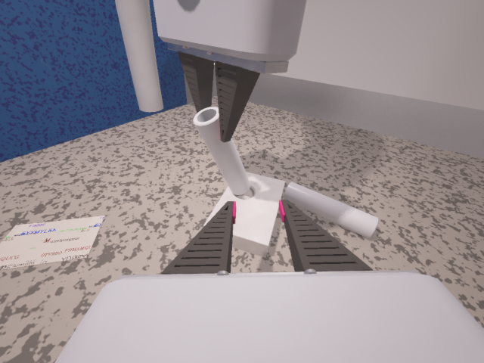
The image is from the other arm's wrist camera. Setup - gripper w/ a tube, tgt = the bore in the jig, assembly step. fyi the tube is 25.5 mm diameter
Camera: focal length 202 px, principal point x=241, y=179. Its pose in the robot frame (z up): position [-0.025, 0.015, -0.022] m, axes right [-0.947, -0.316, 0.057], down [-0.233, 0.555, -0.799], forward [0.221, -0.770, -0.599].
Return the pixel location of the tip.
x=240, y=186

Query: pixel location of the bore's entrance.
x=243, y=191

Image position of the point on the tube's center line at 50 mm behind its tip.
x=227, y=158

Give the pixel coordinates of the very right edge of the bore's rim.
x=254, y=192

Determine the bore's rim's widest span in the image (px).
21 px

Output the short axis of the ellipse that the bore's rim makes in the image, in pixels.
14 px

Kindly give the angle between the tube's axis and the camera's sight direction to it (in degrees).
40°

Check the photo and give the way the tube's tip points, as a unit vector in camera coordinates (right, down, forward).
[0.27, 0.61, 0.75]

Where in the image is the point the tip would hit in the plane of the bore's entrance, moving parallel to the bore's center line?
x=240, y=190

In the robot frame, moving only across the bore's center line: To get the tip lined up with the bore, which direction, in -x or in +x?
-x

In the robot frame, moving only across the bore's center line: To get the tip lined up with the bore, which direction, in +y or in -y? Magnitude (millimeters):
-y, 0.1 mm

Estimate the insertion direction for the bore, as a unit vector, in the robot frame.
[0.00, 0.00, -1.00]

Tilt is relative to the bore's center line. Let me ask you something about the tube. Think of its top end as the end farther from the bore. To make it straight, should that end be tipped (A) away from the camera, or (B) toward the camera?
A

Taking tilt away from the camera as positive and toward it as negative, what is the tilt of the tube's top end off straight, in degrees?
-15°

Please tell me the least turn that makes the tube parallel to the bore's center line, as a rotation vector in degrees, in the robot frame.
[19, -14, 0]

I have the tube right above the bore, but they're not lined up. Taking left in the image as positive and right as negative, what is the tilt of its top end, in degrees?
18°

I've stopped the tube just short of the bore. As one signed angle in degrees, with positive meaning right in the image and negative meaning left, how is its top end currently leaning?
-18°

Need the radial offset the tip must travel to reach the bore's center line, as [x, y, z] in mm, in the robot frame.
[-5.1, -0.1, 0.0]
